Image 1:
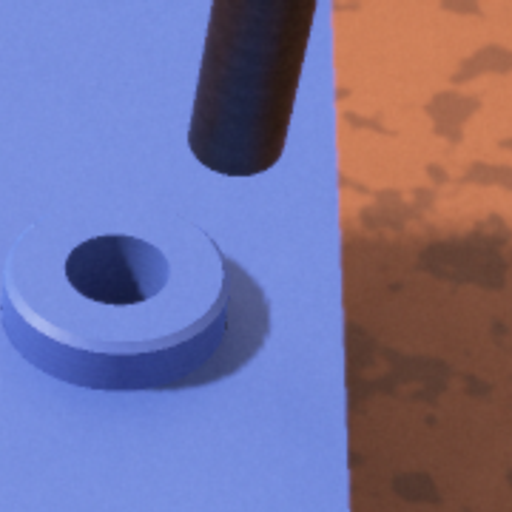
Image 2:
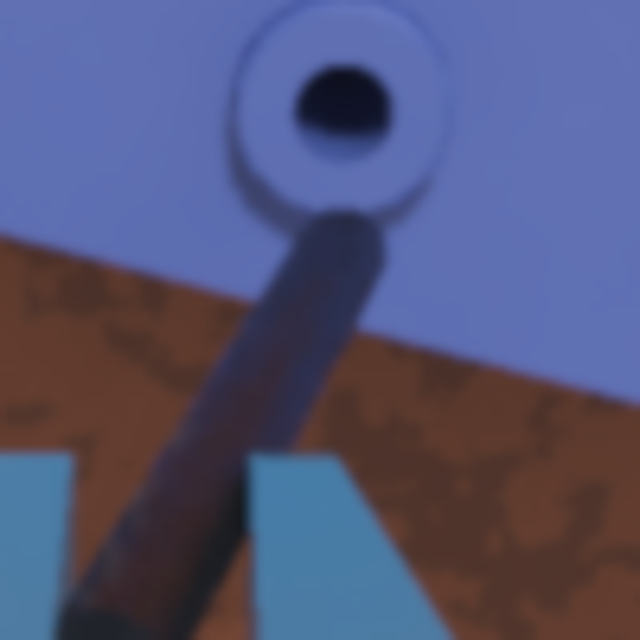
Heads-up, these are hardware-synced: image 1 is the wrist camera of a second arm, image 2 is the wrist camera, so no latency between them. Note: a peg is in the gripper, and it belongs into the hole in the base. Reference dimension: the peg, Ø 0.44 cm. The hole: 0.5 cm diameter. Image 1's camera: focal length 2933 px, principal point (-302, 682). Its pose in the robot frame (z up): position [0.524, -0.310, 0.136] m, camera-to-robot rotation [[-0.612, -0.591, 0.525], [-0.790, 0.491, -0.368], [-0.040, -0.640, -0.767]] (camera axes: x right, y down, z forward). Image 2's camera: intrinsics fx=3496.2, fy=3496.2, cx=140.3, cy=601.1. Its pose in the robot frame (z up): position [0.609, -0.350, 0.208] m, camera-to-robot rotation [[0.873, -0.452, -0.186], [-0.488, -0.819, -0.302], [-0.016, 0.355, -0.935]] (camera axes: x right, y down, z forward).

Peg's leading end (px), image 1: (236, 138)
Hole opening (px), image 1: (117, 269)
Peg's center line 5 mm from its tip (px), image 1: (251, 65)
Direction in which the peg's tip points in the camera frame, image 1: [0.03, 0.49, 0.87]
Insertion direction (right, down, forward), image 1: [0.04, 0.64, 0.77]
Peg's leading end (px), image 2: (341, 252)
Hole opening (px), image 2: (343, 113)
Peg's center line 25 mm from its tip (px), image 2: (255, 402)
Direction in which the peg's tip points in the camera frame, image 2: [0.19, -0.34, 0.92]
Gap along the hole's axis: 7 mm
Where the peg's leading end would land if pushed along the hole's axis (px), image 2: (335, 213)
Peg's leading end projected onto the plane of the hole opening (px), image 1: (220, 259)
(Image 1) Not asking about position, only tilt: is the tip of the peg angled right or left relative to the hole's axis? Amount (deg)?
Left, 3 degrees
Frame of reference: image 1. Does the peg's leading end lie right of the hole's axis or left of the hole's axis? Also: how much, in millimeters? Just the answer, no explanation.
Right, 5 mm
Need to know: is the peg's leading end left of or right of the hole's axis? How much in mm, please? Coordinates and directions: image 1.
Right, 5 mm
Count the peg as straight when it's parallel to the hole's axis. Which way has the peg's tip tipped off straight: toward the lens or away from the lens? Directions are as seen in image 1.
Away from the lens, by 10°.
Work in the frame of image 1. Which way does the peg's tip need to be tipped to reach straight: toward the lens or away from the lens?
Toward the lens, by 10°.
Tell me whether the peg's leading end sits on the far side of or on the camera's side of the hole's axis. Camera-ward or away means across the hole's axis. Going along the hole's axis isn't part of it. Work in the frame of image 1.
Far side
